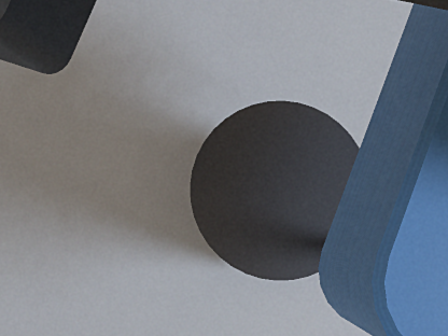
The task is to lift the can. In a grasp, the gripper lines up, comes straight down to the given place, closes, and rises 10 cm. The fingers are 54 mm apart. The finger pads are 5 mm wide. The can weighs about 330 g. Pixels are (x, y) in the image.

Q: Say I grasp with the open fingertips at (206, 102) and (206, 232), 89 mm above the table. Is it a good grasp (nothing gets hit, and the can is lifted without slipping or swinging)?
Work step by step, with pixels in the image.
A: Way in: a finger hits the can at (210, 233).
Answer: No.
